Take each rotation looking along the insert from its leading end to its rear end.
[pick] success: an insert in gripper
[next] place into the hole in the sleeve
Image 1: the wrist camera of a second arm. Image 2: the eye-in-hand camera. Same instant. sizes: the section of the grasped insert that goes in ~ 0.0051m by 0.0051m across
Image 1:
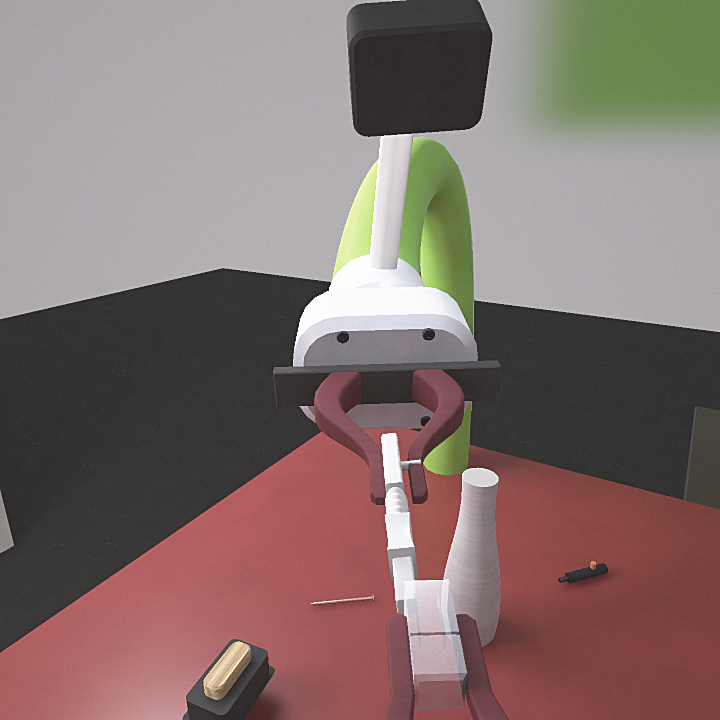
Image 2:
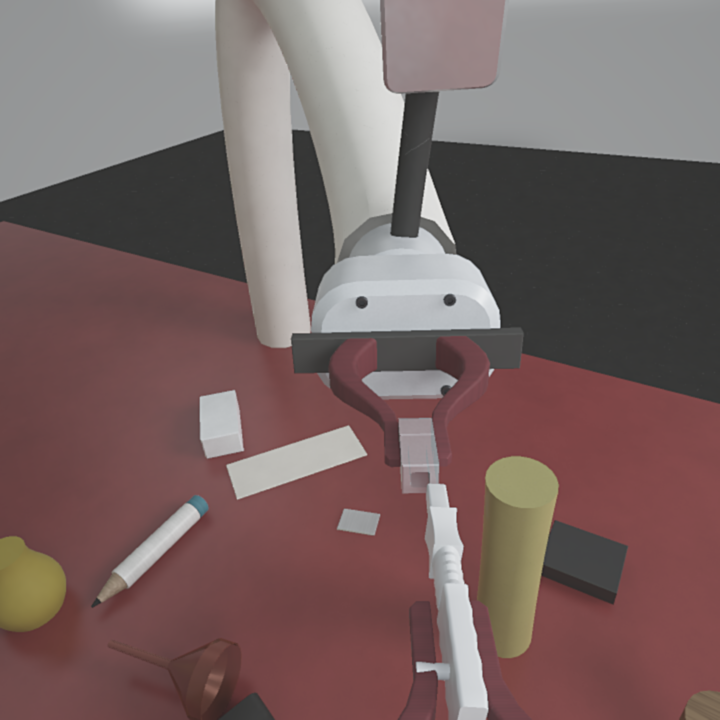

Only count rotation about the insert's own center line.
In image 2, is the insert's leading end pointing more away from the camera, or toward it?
away
